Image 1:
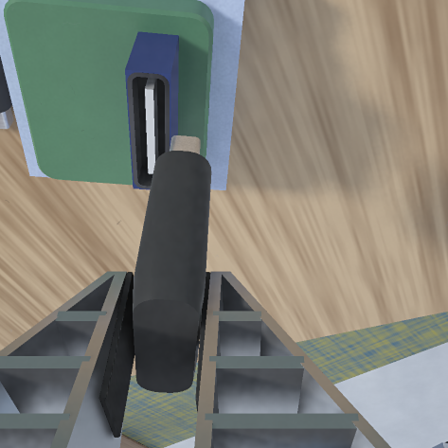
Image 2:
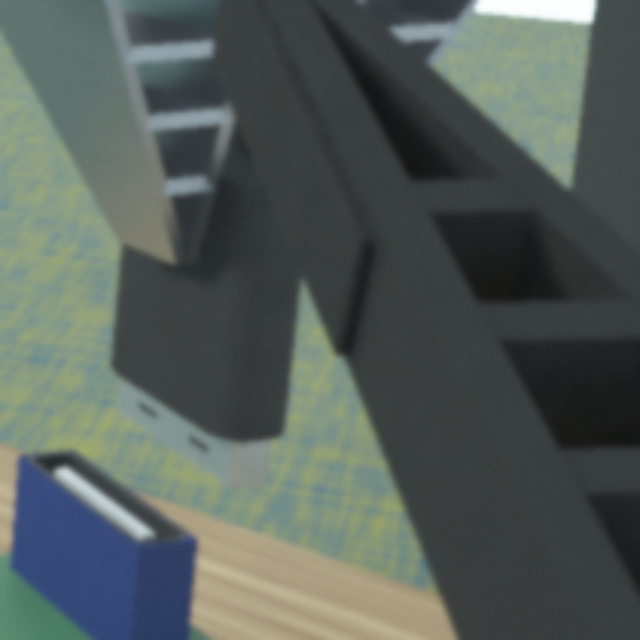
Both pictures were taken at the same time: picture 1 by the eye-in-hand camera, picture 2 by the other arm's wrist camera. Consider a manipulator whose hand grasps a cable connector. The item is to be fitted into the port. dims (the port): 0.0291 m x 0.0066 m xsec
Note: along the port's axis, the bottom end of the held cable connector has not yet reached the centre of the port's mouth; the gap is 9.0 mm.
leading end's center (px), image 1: (183,188)
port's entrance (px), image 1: (150,136)
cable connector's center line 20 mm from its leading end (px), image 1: (176,256)
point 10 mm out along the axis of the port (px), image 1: (143,164)
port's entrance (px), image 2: (104,495)
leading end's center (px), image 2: (189,446)
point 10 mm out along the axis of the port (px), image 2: (109,427)
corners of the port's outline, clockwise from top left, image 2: (29,457), (69,452), (184,536), (141,542)
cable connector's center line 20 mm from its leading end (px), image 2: (203,306)
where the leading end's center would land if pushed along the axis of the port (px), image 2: (183,507)
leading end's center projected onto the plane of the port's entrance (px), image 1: (187,163)

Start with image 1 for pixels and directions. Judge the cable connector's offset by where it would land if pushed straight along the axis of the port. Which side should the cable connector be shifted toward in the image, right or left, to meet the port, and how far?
Left, 9.2 mm

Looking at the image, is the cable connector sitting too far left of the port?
No

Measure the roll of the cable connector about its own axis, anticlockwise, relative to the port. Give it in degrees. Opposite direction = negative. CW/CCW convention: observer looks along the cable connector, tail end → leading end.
-1.0

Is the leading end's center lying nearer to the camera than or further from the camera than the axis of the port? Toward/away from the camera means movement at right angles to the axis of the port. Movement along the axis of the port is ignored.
further

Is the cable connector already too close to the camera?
No

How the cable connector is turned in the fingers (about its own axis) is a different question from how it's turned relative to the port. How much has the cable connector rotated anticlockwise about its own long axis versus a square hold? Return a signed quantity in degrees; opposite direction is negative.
-6.5
